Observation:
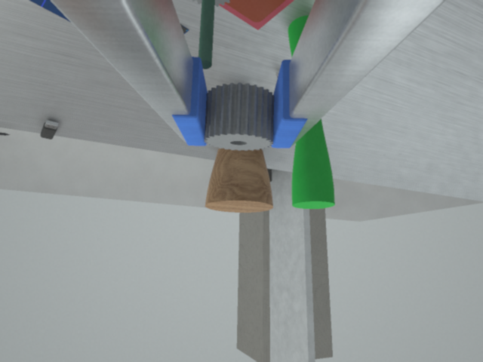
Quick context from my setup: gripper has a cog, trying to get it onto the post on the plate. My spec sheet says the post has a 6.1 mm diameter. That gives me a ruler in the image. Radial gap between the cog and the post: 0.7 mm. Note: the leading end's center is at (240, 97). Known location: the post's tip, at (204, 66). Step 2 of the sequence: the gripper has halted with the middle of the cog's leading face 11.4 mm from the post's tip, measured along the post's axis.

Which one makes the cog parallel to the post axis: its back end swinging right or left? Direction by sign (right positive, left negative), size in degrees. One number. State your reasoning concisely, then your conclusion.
Leading end at (240, 97)
20 mm back along its center line: (238, 141)
If it were straight, that would be at (239, 139)
The difference has a component of 0.4 px left
At about 2.31 px/mm, that's 0.4 / 2.31 = 0.2 mm
Its back end leans asin(0.2 / 20) = 1° that way, so its leading end points right
Final answer: 1
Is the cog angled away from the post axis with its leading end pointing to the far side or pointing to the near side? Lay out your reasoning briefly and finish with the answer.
If it were straight, the cog would be seen about 60° from end-on
It's seen about 68° from end-on
Its back end leans 68 - 60 = 8° to the far side, so its leading end points to the near side
Final answer: Near side
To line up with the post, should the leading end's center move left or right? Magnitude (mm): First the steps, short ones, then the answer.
Leading end at (240, 97), post at (204, 66)
Gap along the axis ≈ 11.4 mm
Pushed straight on, it lands at (240, 74)
Its miss has a component of 36.5 px right
Scale that way ≈ 2.25 px/mm
Offset = 36.5 / 2.25 = 16.2 mm
Final answer: Left, 16.2 mm
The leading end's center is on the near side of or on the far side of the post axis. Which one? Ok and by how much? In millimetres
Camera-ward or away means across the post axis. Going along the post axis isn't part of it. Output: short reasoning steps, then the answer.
Leading end at (240, 97), post at (204, 66)
Gap along the axis ≈ 11.4 mm
Pushed straight on, it lands at (240, 74)
Its miss has a component of 5.9 px to the far side
Scale that way ≈ 1.35 px/mm
Offset = 5.9 / 1.35 = 4.4 mm
Final answer: Far side, 4.4 mm
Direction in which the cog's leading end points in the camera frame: [0.04, -0.99, 0.11]
